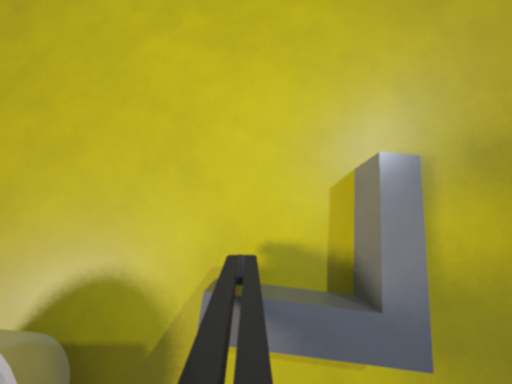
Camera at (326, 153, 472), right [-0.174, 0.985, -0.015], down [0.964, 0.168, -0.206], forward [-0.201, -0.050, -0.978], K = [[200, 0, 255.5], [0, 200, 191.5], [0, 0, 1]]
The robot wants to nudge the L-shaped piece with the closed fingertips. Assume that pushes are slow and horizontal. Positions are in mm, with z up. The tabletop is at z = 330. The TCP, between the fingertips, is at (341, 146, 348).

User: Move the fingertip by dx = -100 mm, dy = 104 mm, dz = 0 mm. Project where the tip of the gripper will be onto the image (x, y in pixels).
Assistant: (421, 133)

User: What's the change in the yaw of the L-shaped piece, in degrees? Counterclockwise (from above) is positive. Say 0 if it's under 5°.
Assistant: -19
